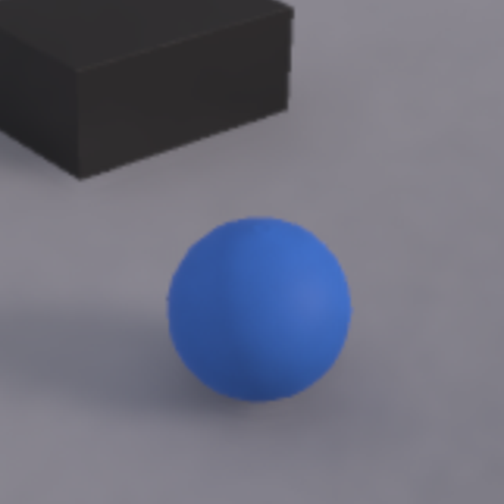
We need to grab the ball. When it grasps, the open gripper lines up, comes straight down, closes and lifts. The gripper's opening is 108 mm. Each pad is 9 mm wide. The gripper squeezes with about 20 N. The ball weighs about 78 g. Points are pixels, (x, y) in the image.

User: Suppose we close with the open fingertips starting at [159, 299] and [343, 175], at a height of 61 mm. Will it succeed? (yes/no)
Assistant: no
